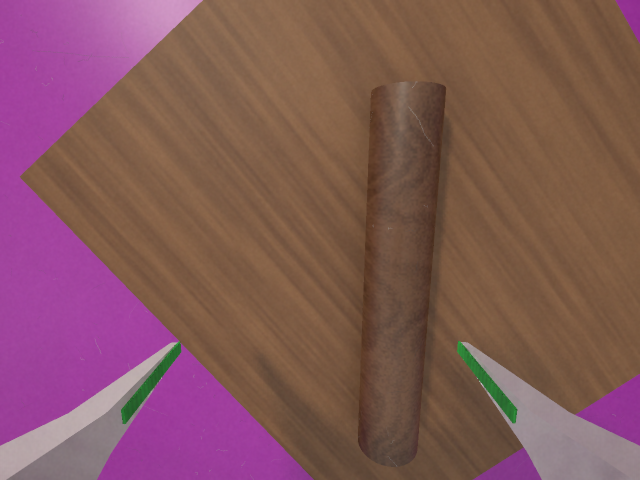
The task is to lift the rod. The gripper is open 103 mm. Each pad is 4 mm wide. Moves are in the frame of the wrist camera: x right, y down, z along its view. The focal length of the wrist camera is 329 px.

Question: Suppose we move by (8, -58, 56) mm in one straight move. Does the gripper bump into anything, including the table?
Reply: Yes.

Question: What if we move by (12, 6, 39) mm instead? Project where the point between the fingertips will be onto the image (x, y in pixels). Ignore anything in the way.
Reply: (344, 332)

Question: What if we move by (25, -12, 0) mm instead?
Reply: (387, 313)
